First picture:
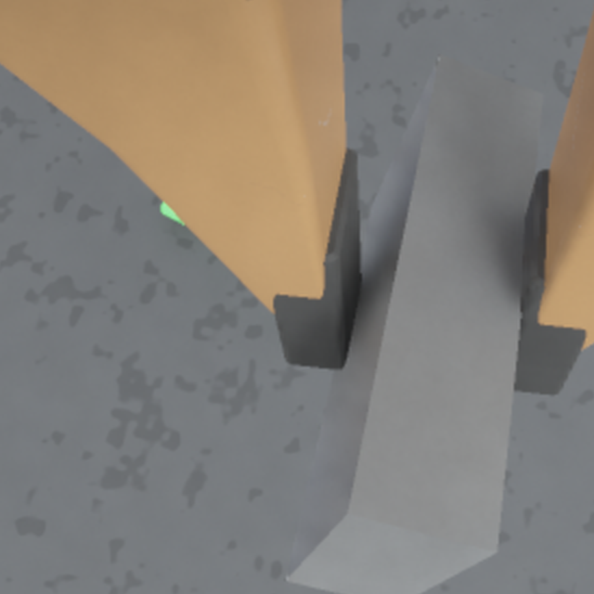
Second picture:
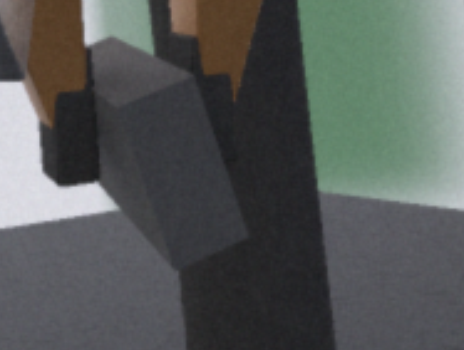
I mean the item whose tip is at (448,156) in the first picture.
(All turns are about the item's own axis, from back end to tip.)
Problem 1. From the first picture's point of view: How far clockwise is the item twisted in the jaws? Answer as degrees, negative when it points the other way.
16
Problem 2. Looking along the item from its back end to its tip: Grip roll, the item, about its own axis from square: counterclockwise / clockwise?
clockwise
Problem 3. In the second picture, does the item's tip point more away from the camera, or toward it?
toward
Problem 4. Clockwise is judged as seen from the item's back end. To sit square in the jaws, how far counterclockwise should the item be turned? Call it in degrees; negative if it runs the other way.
16
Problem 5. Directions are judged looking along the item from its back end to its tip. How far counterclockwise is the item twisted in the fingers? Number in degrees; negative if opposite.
-16
